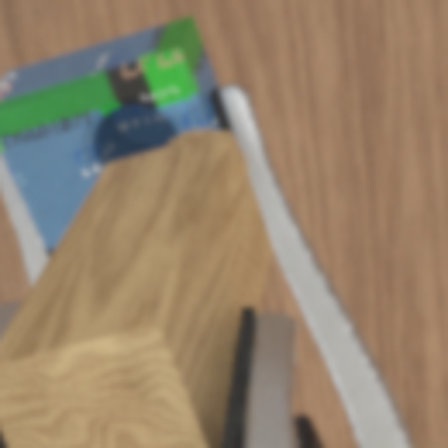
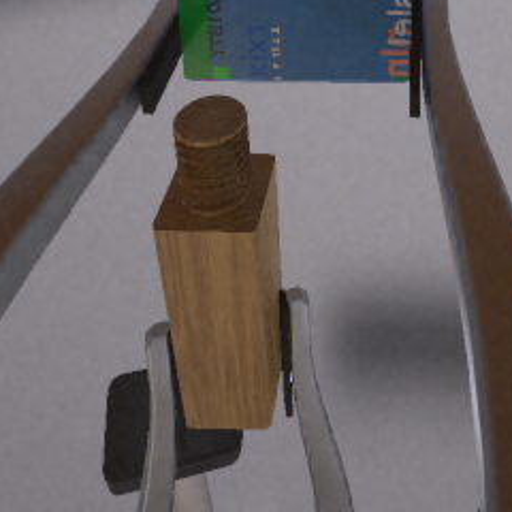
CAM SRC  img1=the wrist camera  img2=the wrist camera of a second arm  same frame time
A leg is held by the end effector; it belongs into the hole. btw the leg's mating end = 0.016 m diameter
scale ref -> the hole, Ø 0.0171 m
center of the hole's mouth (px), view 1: [135, 148]
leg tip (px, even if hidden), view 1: [205, 168]
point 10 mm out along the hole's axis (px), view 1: [126, 170]
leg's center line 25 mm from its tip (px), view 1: [184, 221]
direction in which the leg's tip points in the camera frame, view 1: [0.07, -0.34, 0.94]
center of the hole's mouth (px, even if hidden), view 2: [283, 41]
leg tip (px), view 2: [209, 117]
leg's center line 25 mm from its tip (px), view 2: [219, 206]
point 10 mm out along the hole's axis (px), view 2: [285, 84]
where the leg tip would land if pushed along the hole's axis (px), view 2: [204, 42]
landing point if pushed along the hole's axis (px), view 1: [215, 129]

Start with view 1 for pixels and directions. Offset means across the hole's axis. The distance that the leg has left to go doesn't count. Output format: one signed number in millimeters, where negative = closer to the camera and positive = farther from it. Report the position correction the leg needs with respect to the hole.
9.2

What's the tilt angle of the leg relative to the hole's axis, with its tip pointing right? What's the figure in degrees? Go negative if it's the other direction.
3

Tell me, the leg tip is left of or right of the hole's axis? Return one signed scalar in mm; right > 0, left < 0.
13.5

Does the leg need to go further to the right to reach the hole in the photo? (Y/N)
N

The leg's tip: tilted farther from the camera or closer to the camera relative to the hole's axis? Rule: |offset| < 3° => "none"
farther

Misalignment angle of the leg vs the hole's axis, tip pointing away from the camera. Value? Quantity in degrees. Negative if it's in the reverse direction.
5
